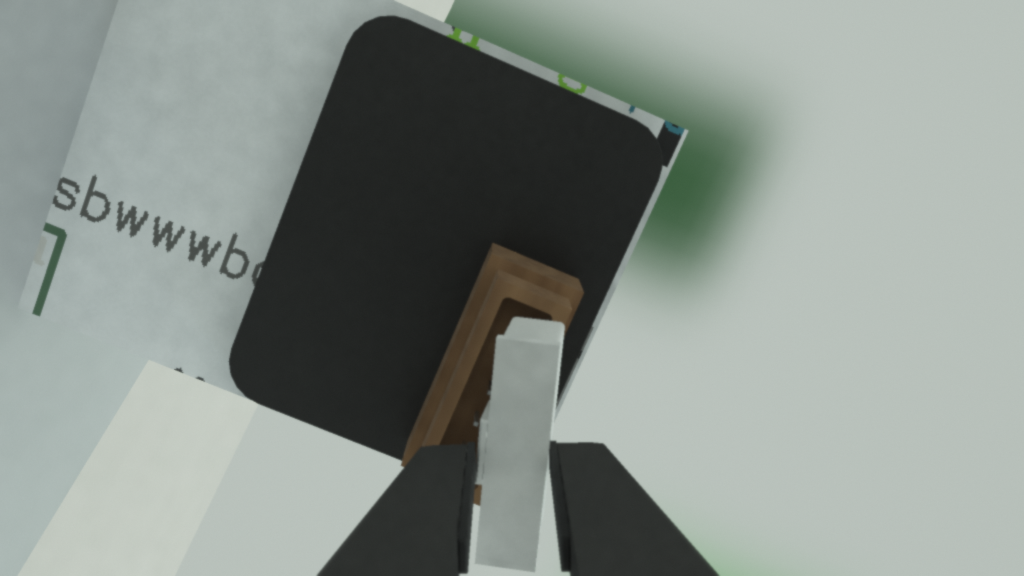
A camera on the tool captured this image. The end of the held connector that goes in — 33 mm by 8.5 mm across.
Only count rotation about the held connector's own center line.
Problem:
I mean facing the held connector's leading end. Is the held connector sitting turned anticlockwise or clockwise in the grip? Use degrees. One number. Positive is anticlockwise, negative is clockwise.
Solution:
6.6

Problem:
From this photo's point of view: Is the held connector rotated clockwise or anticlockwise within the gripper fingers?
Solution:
Clockwise

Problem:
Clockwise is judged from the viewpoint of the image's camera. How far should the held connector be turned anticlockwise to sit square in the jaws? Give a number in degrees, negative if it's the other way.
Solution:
6.6
